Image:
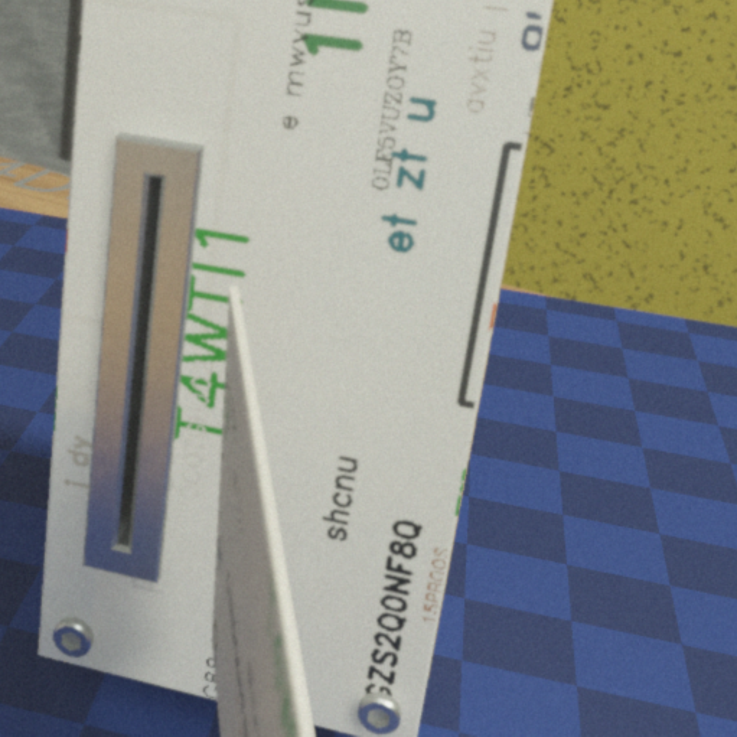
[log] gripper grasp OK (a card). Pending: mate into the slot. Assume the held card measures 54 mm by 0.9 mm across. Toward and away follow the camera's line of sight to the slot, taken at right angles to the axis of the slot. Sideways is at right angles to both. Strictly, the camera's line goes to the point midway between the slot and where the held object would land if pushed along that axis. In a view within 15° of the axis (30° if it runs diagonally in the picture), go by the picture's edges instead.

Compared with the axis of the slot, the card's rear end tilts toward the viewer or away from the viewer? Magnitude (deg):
Away, 2°
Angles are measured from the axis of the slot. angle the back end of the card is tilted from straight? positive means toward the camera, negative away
-2°
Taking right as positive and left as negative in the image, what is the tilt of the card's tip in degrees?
-19°
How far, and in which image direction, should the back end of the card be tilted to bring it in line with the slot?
19° to the left
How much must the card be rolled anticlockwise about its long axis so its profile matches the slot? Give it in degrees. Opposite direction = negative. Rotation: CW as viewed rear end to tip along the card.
-3
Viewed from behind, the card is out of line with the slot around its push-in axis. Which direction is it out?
Counterclockwise
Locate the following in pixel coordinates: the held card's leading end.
[223, 475]
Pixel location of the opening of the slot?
[137, 372]
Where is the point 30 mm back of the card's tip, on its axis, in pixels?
[246, 660]
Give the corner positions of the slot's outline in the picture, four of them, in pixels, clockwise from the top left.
[147, 182], [160, 184], [127, 544], [116, 542]
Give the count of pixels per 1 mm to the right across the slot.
7.5
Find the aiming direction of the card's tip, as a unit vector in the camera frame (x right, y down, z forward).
[0.00, -0.47, 0.88]
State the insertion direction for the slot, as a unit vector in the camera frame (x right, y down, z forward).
[0.29, -0.31, 0.91]
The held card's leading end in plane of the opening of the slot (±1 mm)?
No
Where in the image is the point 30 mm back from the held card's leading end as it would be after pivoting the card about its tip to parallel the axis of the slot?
[163, 615]
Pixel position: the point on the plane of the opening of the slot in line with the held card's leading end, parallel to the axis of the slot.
[246, 420]
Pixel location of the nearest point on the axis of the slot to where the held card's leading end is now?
[105, 422]
